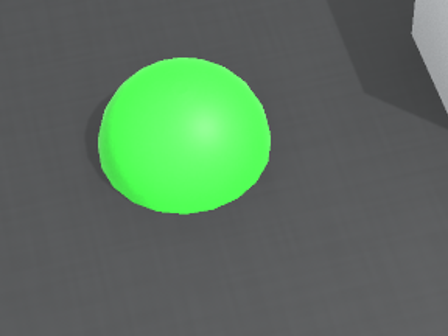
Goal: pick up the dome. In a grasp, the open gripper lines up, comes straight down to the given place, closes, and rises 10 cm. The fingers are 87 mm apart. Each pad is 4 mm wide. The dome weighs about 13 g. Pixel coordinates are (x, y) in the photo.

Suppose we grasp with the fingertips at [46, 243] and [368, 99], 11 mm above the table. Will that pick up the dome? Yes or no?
No
